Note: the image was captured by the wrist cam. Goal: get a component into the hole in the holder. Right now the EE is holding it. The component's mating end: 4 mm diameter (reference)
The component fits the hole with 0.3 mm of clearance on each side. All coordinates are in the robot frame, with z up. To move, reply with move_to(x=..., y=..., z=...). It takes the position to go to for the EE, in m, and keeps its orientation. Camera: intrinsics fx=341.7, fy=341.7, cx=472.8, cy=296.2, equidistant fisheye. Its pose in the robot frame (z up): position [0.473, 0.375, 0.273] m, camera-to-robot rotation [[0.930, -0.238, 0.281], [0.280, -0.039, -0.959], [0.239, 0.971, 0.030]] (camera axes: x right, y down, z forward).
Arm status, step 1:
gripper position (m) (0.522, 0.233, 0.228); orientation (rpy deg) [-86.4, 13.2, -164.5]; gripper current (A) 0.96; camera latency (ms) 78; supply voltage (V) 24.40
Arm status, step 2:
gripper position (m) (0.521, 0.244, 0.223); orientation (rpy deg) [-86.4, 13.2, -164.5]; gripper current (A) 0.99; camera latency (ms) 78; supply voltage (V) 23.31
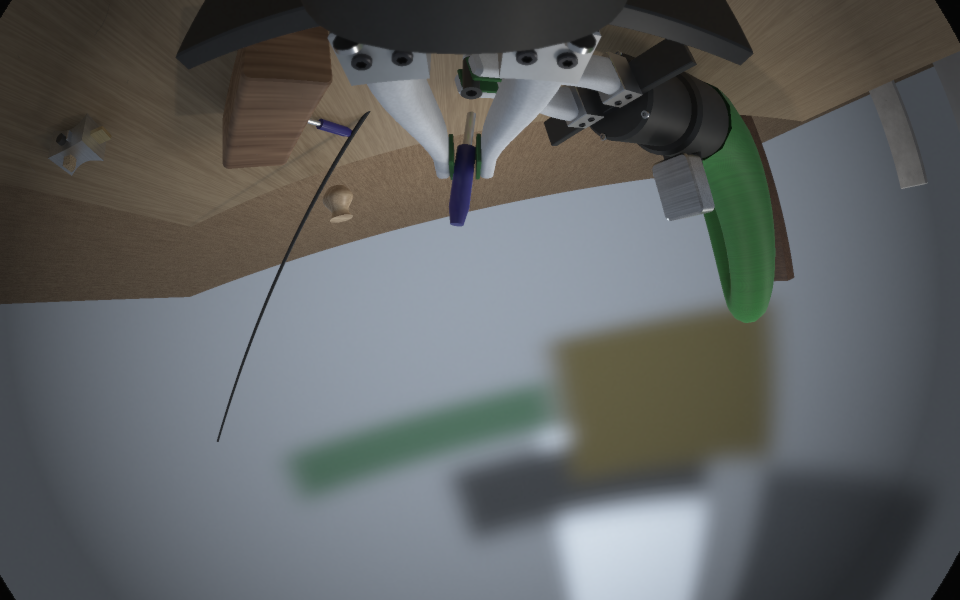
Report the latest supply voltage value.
23.31 V

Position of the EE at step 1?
(0.522, 0.233, 0.228)

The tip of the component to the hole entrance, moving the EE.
move_to(x=0.520, y=0.251, z=0.217)
